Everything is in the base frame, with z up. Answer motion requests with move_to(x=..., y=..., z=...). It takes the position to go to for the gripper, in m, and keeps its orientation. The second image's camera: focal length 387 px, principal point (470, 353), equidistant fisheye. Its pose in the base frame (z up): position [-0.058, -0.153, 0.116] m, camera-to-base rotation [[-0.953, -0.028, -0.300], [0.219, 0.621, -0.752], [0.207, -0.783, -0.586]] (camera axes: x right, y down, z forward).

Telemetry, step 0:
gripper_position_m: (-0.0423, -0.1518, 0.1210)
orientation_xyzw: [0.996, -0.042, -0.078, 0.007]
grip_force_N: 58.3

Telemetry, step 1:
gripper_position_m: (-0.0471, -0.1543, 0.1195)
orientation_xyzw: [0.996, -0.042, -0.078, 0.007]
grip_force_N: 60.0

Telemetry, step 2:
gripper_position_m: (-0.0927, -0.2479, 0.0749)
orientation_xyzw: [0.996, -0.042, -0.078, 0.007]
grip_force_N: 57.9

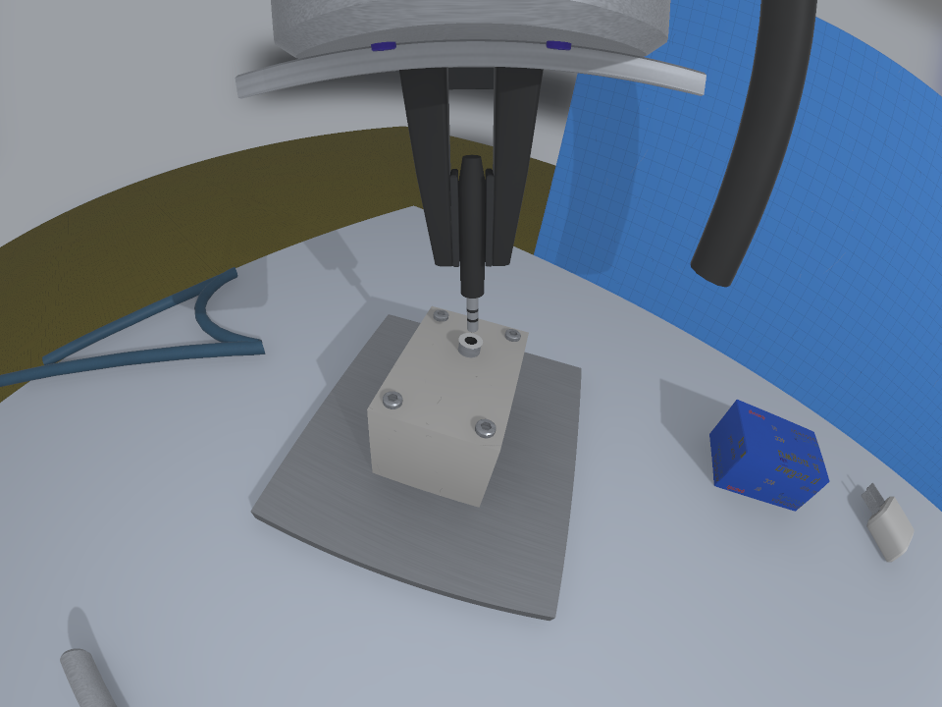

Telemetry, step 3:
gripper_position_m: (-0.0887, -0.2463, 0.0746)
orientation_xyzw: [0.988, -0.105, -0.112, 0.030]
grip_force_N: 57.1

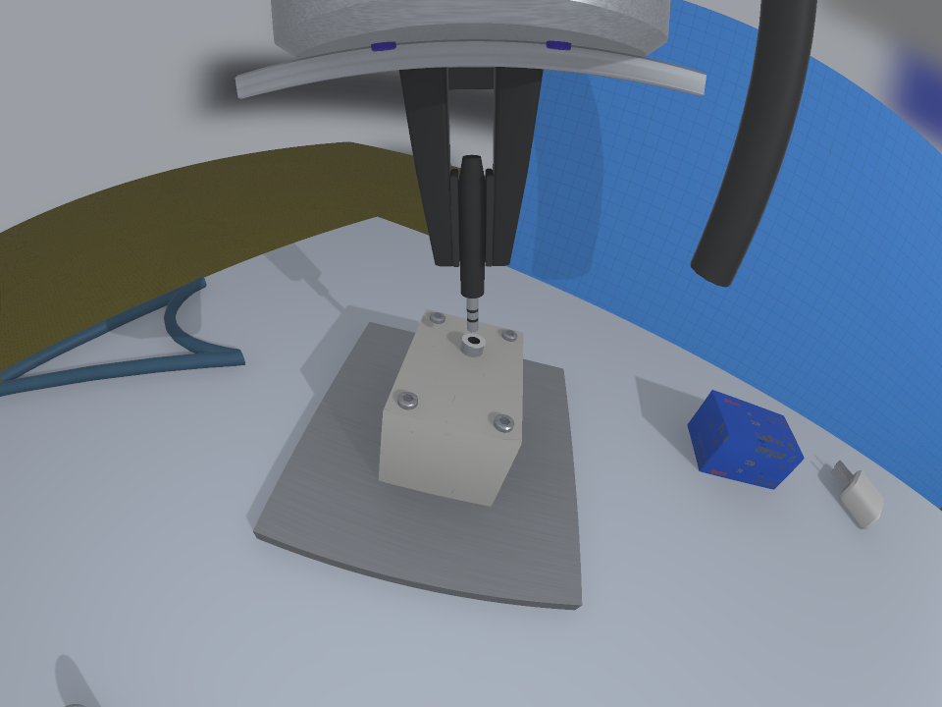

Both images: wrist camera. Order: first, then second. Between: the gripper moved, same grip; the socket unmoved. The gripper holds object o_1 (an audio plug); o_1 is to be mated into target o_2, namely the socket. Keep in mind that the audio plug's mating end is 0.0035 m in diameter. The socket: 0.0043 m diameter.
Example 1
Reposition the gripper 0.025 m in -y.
move_to(x=-0.0887, y=-0.2713, z=0.0746)
